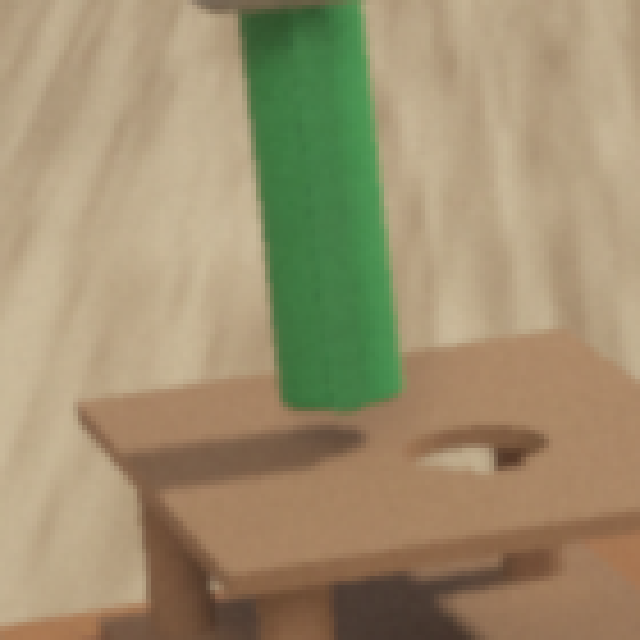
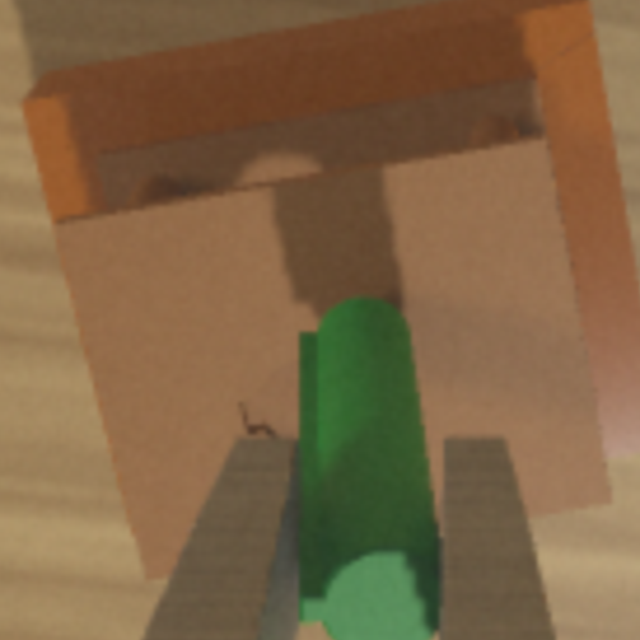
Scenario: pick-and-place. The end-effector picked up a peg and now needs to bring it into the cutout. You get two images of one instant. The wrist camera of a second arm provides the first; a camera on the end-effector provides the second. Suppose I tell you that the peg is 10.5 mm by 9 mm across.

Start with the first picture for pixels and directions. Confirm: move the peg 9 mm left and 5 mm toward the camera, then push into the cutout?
Not yet. That move goes the wrong way. Tilt the peg's rear end 6 deg toward the camera, pivoting on its leading end. Turn it 11 deg counterclockwise, as seen from its rear end. Shift the peg 9 mm right and 5 mm toward the camera. Then push it straight in.
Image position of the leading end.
(342, 399)
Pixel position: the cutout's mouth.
(475, 446)
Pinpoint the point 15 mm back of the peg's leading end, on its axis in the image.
(320, 192)
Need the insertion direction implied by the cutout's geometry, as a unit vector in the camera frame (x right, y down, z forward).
[0.09, 0.97, 0.22]
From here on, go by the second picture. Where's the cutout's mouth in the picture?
(309, 407)
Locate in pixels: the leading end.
(362, 339)
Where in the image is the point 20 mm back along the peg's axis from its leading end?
(372, 454)
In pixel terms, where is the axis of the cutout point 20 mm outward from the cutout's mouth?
(287, 532)
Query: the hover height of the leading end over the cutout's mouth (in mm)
3
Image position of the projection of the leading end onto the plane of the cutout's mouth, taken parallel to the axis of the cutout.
(364, 325)
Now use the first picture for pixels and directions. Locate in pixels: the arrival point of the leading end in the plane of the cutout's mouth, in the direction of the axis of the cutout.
(345, 437)
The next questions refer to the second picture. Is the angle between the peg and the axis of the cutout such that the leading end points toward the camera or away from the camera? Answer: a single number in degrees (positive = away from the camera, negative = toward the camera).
+2
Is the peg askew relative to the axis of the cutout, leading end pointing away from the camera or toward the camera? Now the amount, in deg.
2 deg away
